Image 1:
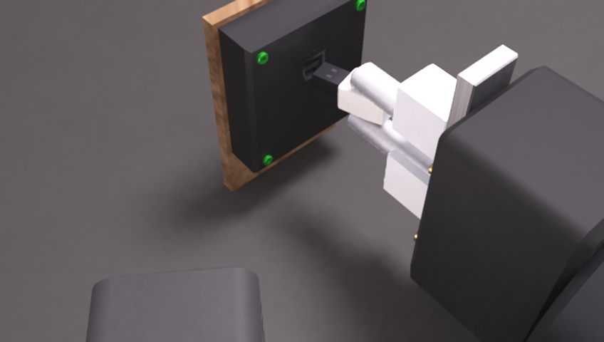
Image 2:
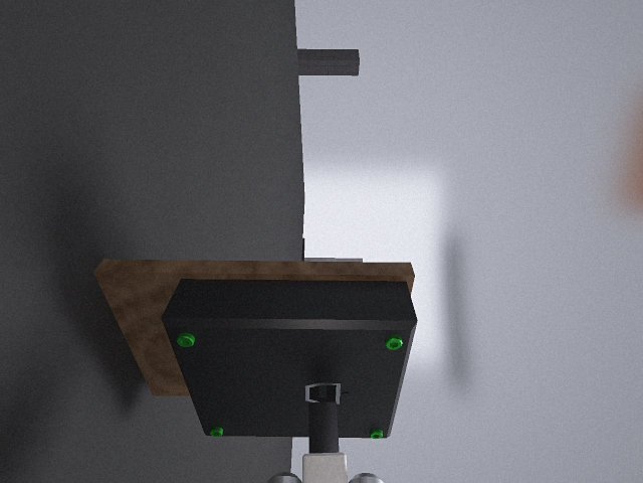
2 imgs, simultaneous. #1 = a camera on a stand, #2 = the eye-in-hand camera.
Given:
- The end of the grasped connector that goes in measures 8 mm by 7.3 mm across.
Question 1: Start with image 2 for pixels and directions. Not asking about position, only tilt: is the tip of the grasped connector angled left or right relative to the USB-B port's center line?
Left
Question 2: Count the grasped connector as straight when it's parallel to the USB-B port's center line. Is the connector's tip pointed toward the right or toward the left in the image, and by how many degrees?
Toward the left, 2°
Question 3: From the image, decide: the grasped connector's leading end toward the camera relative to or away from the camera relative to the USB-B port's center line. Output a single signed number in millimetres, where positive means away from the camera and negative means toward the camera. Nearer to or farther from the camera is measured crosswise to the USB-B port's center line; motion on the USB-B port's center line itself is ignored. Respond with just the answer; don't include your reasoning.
-1.9
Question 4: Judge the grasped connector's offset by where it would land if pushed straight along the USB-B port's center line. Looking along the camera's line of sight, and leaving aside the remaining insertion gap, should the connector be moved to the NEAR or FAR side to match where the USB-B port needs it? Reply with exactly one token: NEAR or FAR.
FAR
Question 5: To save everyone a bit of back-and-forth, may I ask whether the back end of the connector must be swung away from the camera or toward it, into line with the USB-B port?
Toward
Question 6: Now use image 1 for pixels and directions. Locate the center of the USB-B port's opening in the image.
(313, 66)
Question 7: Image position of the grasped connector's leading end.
(318, 75)
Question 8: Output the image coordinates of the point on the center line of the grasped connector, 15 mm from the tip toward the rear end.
(354, 90)
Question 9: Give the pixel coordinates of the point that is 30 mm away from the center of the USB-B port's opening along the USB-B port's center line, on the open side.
(371, 111)
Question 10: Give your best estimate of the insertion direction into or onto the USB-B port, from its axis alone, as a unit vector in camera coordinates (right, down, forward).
[-0.65, -0.58, 0.49]
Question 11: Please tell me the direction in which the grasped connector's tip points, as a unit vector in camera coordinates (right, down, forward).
[-0.82, -0.40, 0.40]
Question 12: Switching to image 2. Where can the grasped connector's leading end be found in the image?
(322, 405)
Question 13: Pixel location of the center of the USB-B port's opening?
(322, 393)
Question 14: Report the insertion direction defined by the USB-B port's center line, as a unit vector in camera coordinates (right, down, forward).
[0.01, -0.58, 0.82]
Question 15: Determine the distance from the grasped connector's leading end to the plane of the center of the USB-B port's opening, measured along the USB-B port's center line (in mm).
4.6 mm
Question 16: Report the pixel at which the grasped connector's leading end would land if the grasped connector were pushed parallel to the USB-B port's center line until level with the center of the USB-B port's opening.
(322, 389)
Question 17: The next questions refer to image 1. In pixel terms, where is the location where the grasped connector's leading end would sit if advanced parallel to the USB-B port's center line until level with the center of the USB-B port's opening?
(309, 69)
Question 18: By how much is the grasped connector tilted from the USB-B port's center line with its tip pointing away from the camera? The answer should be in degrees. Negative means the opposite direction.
-7
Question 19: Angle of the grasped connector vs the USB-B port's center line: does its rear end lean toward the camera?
No
